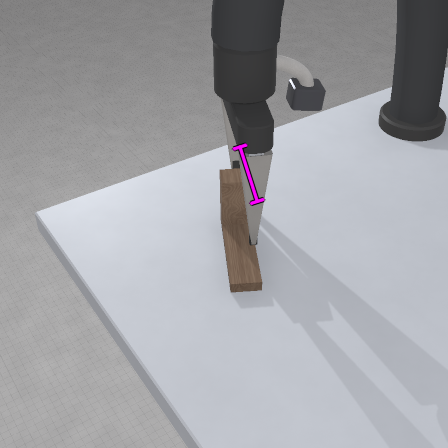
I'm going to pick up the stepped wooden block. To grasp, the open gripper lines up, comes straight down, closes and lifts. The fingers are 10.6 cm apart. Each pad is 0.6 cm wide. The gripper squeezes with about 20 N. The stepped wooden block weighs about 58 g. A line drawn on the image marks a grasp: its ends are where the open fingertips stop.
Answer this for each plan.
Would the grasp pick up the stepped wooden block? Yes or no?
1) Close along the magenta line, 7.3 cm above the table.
No
